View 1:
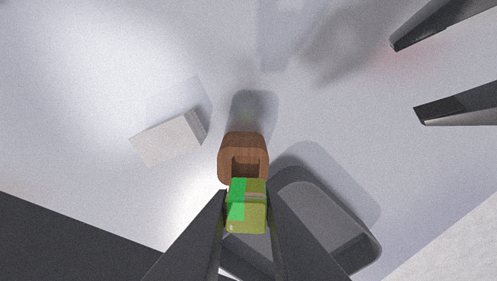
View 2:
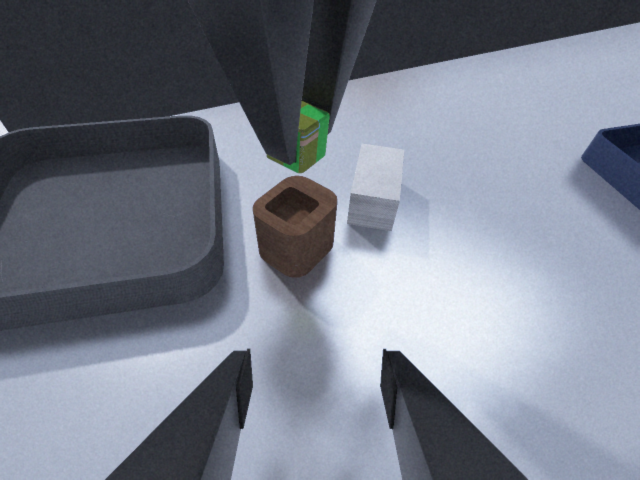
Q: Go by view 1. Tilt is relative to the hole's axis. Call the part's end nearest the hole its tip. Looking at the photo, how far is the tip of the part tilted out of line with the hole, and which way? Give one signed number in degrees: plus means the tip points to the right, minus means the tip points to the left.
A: 3°

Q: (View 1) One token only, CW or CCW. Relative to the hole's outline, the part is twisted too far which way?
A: CCW

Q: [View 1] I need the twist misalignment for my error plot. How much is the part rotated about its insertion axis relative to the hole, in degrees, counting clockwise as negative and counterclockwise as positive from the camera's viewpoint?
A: 3°

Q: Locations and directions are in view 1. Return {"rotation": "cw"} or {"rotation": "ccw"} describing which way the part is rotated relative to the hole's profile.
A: {"rotation": "ccw"}

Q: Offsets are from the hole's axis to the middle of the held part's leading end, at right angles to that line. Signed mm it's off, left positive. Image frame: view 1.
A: -2 mm

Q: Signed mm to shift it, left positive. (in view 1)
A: 2 mm

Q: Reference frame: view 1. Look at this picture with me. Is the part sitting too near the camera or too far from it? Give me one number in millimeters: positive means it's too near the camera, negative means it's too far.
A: +5 mm
